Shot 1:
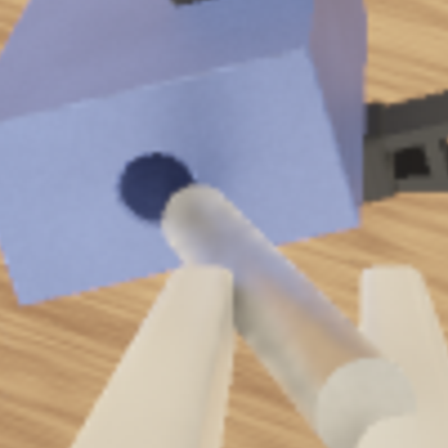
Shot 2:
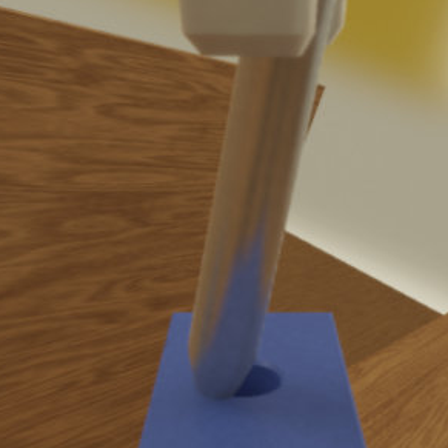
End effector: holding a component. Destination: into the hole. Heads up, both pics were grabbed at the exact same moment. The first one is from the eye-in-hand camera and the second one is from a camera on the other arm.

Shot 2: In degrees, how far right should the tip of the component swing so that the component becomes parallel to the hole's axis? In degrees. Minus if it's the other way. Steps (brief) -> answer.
Tip at (216, 379)
30 mm back along its center line: (265, 131)
If it were straight, that would be at (216, 94)
The difference has a component of 48.2 px right
At about 10.2 px/mm, that's 48.2 / 10.2 = 4.7 mm
Its back end leans asin(4.7 / 30) = 9° that way, so its tip points left
=> 9
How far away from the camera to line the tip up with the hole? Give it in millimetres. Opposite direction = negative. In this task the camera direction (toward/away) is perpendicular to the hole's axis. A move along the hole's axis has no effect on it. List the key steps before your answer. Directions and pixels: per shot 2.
Shot 2: tip at (216, 379), hole at (244, 376)
Shot 1: tip at (189, 212), hole at (156, 189)
Let g be the gap along the axis, d the offset away from shot 2's camera, and s the offset to the right in shot 2
s ≈ -3.0 mm
In shot 2 it looks -0.2 mm out along the axis: 0.9 g + 0.43 d + 0.01 s = -0.2
In shot 1 it looks 3.9 mm across the axis (right is positive): -0.85 d - 0.53 s = 3.9
Solving: g = 1.1 mm, d = -2.7 mm
=> 2.7
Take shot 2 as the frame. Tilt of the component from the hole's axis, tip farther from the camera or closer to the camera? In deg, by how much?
Farther, 20 degrees
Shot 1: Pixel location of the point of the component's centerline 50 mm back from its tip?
(303, 340)
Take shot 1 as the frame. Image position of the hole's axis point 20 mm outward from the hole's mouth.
(131, 284)
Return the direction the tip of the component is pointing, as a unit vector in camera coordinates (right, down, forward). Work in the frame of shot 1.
[-0.28, -0.02, 0.96]
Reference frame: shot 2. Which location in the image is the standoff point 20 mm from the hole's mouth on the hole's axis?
(244, 193)
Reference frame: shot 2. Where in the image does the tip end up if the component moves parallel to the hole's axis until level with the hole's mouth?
(216, 389)
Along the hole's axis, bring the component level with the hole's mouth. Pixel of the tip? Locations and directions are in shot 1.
(190, 207)
